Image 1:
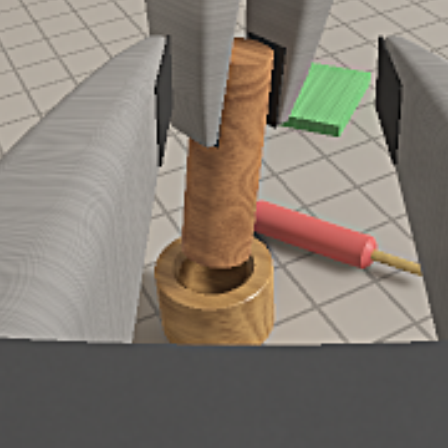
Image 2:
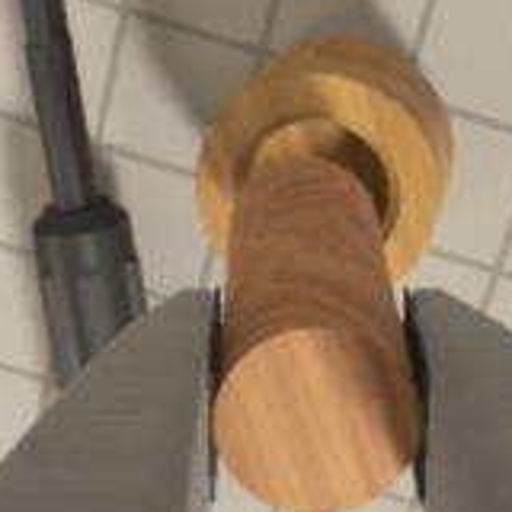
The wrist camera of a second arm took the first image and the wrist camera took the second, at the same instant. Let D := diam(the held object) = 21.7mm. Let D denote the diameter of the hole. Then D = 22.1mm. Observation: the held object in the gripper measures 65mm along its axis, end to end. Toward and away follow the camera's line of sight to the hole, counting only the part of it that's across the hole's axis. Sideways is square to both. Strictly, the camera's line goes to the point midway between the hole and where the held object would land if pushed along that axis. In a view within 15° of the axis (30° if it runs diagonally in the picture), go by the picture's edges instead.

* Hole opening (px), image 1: x=213, y=265
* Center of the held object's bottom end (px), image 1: x=216, y=247
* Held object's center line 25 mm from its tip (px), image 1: x=222, y=177
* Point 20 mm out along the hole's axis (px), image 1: x=208, y=218
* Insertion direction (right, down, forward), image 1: [0.04, 0.86, 0.51]
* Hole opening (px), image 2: x=315, y=195
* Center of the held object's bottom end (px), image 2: x=303, y=229
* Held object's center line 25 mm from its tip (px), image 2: x=307, y=289
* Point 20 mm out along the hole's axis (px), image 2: x=290, y=238
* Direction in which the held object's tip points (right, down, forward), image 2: [0.00, -0.39, 0.92]
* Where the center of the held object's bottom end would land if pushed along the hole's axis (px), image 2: x=314, y=209
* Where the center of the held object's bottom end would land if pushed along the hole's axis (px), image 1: x=218, y=269
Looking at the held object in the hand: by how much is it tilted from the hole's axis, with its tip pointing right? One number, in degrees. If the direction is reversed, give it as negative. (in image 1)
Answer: -9
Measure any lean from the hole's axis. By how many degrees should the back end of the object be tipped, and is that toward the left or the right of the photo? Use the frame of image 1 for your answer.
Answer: 9°, toward the left.
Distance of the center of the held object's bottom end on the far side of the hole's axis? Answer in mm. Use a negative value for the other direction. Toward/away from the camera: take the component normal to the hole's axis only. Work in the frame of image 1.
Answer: -1.9
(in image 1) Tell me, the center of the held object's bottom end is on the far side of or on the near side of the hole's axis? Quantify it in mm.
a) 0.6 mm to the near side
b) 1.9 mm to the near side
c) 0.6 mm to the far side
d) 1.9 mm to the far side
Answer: b
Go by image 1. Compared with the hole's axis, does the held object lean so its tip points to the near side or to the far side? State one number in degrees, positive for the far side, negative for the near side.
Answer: -8
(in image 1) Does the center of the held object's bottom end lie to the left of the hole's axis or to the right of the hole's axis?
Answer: Right
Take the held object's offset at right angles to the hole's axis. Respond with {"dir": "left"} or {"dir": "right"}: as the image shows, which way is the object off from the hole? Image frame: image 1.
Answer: {"dir": "right"}
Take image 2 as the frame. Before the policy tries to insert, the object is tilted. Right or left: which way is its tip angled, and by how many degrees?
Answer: Left, 10 degrees
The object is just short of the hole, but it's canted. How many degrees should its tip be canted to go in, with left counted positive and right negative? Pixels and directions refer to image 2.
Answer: -10°
